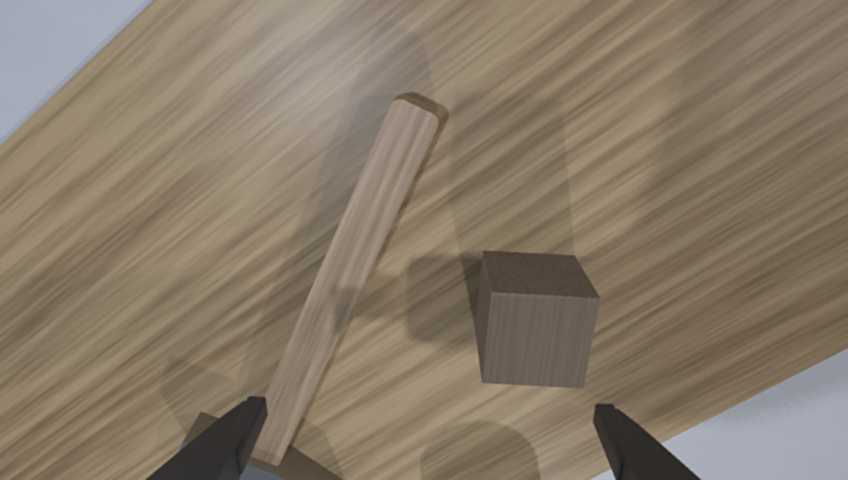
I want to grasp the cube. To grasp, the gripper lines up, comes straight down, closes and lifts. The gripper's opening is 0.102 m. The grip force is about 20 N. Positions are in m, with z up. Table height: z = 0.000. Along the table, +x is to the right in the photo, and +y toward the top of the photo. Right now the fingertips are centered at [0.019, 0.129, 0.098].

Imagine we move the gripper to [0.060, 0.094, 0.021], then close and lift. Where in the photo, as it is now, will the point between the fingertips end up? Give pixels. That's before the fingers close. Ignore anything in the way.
[518, 363]

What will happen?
It slips out as the fingers close.
